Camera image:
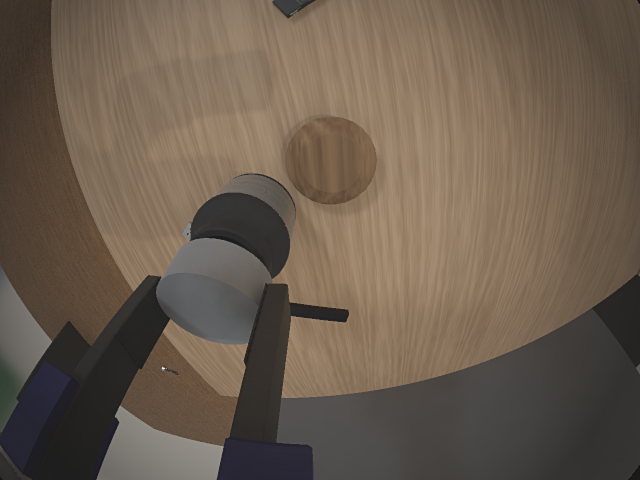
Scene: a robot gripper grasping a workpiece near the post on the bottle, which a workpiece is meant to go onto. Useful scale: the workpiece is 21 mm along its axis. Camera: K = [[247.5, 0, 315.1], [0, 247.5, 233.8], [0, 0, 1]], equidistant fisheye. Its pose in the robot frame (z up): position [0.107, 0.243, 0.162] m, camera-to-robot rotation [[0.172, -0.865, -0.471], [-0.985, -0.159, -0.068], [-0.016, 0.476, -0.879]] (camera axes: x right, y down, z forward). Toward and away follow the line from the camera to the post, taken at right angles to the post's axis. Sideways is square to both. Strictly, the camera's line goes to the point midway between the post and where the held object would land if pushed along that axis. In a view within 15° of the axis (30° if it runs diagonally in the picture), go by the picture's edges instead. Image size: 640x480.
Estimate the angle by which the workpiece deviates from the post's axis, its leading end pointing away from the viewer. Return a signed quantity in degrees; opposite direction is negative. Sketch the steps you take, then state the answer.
Leading end at (221, 279)
20 mm back along its center line: (209, 314)
If it were straight, that would be at (207, 309)
The difference has a component of 3.1 px away from the viewer
At about 1.43 px/mm, that's 3.1 / 1.43 = 2.2 mm
Its rear end leans asin(2.2 / 20) = 6° that way, so its leading end points toward the viewer
Answer: -6
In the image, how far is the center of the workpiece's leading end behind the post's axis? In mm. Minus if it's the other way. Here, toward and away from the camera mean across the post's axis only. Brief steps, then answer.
Leading end at (221, 279), post at (224, 268)
Gap along the axis ≈ 9.9 mm
Pushed straight on, it lands at (228, 267)
Its miss has a component of 2.3 px toward the viewer
Scale that way ≈ 1.47 px/mm
Offset = 2.3 / 1.47 = 1.6 mm
Answer: -1.6
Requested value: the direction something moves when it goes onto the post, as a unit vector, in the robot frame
[0.00, 0.00, -1.00]
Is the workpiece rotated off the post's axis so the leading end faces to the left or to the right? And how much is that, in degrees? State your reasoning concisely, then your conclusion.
Leading end at (221, 279)
20 mm back along its center line: (209, 314)
If it were straight, that would be at (207, 309)
The difference has a component of 3.6 px to the right
At about 2.41 px/mm, that's 3.6 / 2.41 = 1.5 mm
Its rear end leans asin(1.5 / 20) = 4° that way, so its leading end points to the left
Answer: 4° left
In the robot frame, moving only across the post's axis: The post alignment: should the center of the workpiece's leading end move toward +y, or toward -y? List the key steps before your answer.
Move to the right ≈ -1.3 mm, along [-0.39, -0.92, 0.00]
Move away from the viewer ≈ 1.6 mm, along [-0.92, 0.39, 0.00]
y: -1.3 × -0.92 + 1.6 × 0.39 = 1.8 mm
Answer: +y
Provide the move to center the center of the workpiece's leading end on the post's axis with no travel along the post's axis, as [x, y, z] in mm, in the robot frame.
[-0.9, 1.8, 0.0]
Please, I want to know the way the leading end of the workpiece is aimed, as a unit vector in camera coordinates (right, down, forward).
[0.01, -0.59, 0.81]
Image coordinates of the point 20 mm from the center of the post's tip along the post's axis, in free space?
(211, 294)
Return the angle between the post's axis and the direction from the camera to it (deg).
42
